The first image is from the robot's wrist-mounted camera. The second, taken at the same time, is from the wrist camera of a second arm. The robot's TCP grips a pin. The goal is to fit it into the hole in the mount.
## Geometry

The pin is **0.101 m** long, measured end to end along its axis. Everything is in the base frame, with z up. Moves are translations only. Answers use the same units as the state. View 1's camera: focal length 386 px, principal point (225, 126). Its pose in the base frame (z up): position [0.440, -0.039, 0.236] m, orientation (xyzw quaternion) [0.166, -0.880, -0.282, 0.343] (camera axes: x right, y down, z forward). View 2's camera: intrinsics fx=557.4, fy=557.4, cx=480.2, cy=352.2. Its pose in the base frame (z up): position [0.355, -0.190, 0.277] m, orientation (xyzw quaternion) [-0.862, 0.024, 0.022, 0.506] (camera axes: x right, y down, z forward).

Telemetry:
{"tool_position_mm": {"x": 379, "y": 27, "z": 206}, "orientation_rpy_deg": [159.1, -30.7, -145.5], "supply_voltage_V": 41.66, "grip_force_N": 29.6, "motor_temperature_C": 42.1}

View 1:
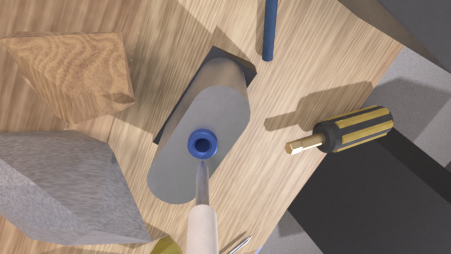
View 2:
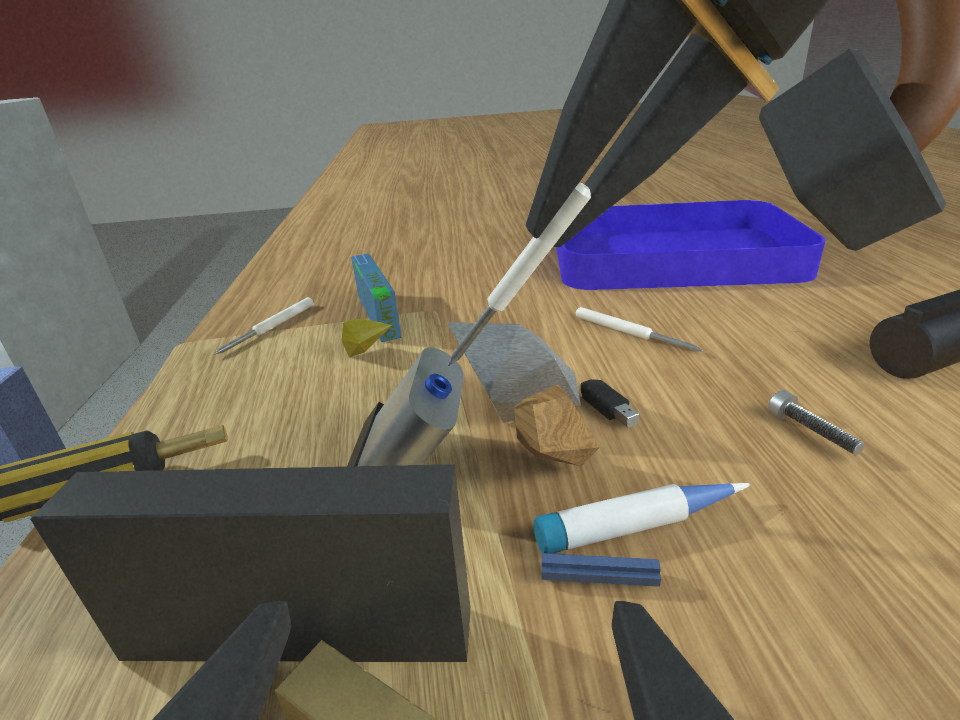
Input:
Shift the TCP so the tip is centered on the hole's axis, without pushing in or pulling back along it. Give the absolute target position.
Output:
{"x": 380, "y": 25, "z": 205}
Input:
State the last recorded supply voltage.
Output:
41.66 V
